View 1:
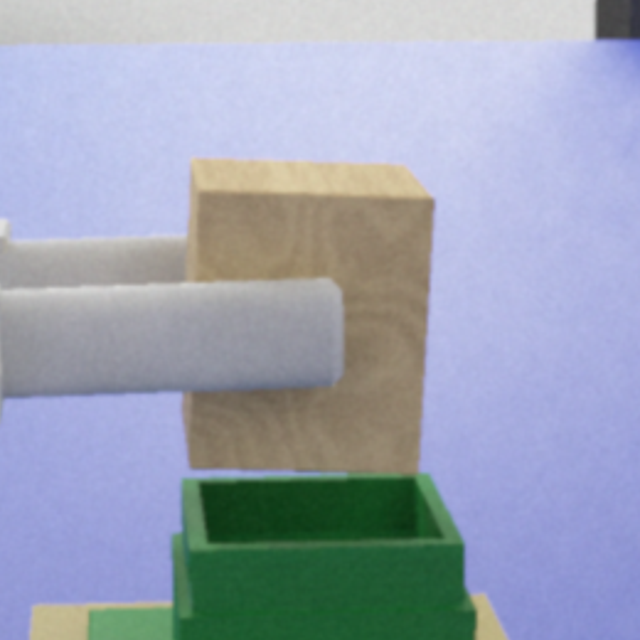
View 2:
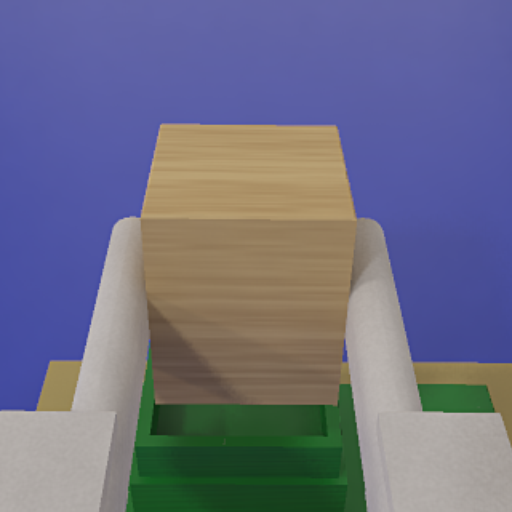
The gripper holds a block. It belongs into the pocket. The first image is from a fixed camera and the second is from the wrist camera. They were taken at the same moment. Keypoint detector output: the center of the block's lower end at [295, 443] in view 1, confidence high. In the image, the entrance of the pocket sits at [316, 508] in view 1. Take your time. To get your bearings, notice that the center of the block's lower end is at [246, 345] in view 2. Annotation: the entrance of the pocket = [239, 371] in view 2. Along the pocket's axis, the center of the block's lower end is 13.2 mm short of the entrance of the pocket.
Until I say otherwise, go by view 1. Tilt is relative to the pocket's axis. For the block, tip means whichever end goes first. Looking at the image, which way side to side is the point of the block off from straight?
Left
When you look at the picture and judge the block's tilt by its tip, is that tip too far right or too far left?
The tip is too far left.
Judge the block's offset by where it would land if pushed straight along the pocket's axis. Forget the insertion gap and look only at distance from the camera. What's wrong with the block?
Too close to the camera.
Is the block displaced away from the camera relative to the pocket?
No
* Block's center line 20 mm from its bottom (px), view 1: [300, 338]
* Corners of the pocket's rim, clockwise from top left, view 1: [197, 481], [415, 476], [445, 538], [207, 544]
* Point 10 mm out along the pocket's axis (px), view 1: [316, 457]
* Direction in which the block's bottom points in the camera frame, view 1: [-0.04, 0.97, 0.25]
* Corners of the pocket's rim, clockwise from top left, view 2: [165, 316], [316, 317], [327, 436], [149, 435]
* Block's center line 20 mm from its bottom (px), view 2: [247, 280]
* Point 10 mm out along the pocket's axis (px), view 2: [239, 343]
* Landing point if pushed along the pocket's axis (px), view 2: [246, 383]
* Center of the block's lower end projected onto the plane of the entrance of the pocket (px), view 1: [295, 511]
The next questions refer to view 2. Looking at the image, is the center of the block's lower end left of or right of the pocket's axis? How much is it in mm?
2 mm right
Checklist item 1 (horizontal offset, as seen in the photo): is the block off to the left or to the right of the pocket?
Right
